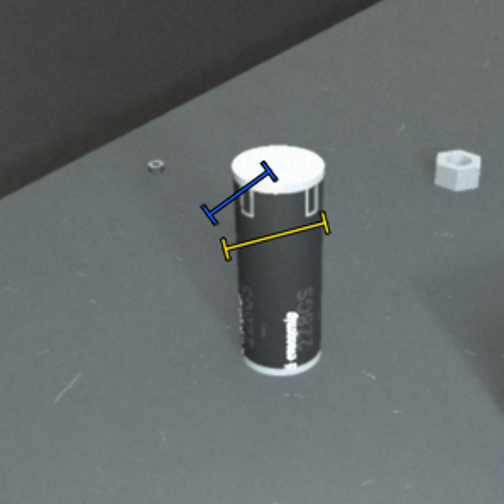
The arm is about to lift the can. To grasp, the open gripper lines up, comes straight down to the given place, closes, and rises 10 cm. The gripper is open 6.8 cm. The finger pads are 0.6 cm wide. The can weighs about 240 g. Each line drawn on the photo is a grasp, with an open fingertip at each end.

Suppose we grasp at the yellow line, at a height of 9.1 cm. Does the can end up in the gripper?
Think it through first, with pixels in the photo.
Open fingertips: (225, 249) and (325, 222)
Way in: clear.
The fingers overlap it by 4.3 cm from their tips.
Width at the pads: 5.2 cm
Once gripped, the pads press on it about 5° from head-on.
Weight: about 240 g
Center of mass: (279, 264), 0.4 cm horizontally from the middle of where it's gripped
The pads can hold that.
Answer: Yes
